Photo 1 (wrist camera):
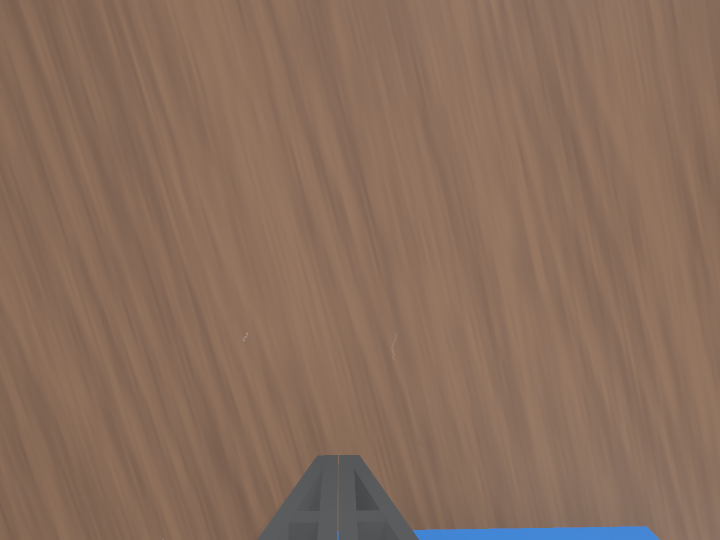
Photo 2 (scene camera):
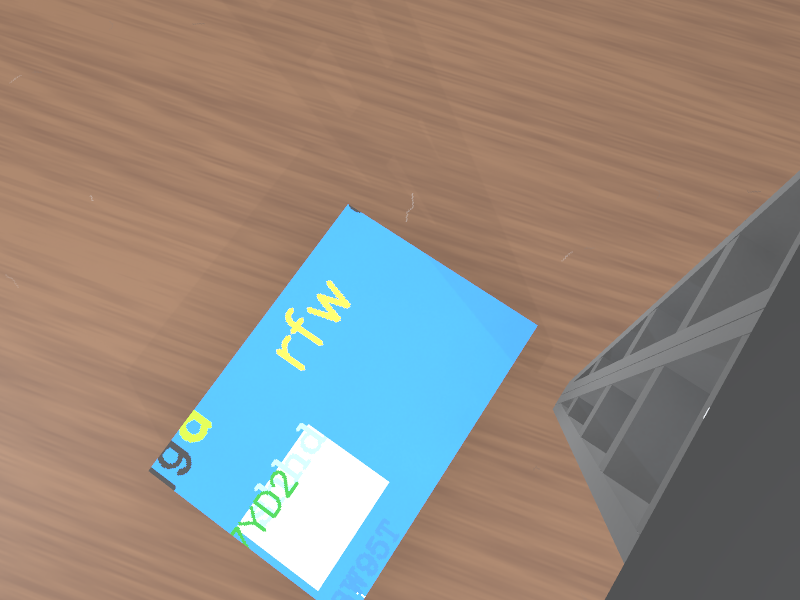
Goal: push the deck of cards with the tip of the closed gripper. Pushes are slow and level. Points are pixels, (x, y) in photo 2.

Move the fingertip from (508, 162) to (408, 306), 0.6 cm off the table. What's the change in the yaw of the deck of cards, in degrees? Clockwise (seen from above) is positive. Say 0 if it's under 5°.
0
